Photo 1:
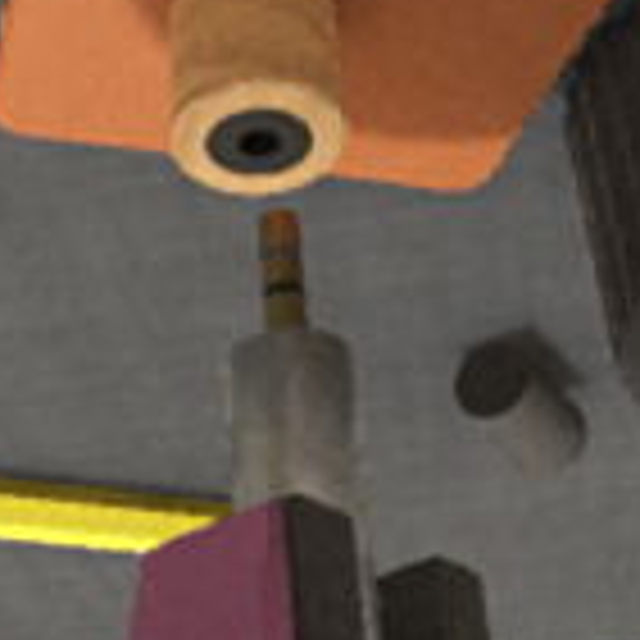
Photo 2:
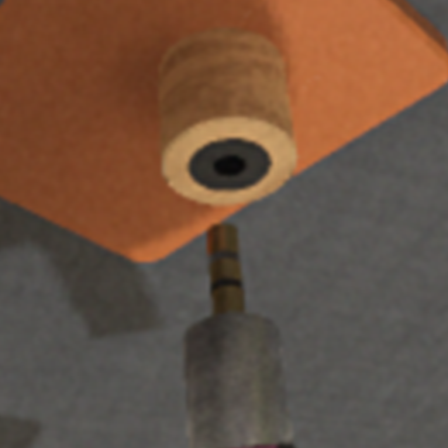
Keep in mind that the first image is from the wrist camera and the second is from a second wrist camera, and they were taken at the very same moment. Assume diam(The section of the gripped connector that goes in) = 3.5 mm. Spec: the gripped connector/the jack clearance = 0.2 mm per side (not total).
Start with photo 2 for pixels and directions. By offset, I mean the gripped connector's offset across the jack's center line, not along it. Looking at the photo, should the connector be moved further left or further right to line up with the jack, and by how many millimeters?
Further right, 1.5 mm
